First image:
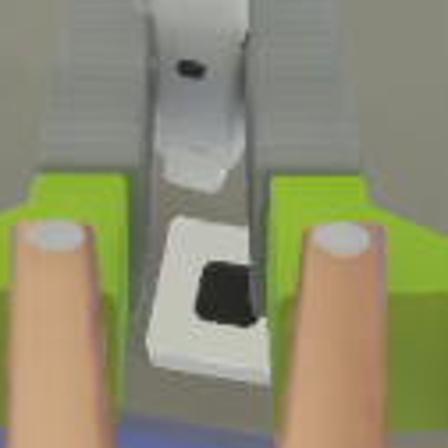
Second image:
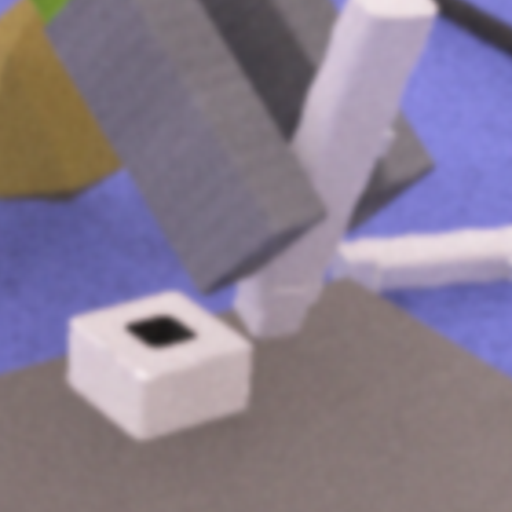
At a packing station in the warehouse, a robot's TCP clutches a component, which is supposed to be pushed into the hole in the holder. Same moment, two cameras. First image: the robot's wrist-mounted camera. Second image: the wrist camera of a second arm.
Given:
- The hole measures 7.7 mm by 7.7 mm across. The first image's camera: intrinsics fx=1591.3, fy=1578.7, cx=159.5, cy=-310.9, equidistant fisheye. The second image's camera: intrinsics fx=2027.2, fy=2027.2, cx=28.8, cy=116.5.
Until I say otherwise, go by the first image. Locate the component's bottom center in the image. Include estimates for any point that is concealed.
(199, 167)
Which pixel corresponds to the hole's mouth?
(230, 293)
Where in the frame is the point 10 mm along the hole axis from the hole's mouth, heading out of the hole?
(229, 273)
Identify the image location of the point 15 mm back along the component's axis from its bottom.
(200, 88)
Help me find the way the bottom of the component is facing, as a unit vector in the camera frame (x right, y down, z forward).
[0.01, 0.81, 0.58]
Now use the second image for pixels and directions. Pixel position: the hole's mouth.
(160, 331)
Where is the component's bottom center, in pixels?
(265, 317)
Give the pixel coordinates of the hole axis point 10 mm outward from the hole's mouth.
(165, 262)
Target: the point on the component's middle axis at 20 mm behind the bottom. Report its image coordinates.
(314, 198)
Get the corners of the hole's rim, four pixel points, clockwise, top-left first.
(119, 325), (167, 312), (202, 337), (153, 351)
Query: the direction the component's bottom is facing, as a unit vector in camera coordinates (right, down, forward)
[-0.22, 0.77, 0.60]
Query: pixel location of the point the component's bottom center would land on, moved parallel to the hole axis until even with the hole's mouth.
(261, 365)
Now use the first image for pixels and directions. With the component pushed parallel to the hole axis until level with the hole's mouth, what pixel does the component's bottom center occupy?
(200, 184)
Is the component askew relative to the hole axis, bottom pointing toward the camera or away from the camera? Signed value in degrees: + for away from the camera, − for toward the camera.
-18
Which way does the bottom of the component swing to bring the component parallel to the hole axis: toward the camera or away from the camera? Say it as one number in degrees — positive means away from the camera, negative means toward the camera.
18
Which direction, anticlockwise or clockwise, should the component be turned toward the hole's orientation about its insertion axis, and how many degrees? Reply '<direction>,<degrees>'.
anticlockwise,7
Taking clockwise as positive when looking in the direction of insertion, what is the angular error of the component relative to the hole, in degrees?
7°
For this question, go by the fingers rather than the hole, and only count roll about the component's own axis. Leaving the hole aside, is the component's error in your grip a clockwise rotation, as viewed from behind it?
Yes
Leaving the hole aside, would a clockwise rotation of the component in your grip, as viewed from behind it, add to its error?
Yes
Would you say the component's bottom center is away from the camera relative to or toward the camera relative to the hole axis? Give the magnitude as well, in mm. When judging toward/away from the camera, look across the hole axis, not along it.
14.4 mm away
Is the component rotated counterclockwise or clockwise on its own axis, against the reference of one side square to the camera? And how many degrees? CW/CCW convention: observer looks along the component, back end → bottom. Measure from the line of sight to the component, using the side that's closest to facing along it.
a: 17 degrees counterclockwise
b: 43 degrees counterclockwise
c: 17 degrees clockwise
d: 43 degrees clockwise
c
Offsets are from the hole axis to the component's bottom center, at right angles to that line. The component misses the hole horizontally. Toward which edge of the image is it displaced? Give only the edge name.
left
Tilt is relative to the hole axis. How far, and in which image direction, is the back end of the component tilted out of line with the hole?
3° to the right
